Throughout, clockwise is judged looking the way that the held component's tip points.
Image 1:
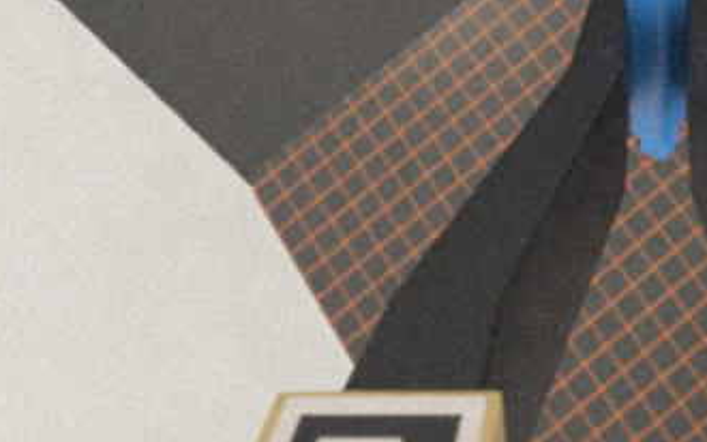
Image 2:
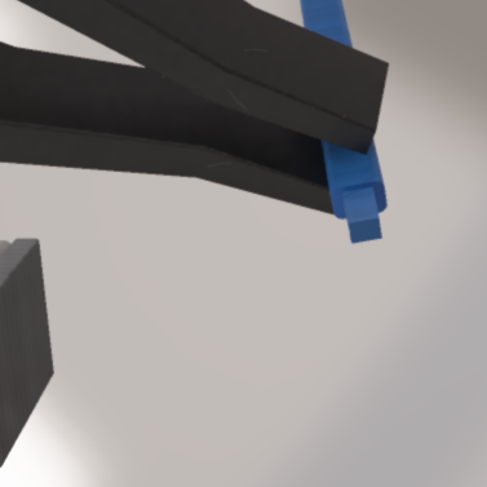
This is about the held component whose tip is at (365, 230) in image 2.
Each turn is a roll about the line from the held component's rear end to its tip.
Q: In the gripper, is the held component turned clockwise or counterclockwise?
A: clockwise
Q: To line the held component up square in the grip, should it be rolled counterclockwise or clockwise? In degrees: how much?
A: 25° counterclockwise
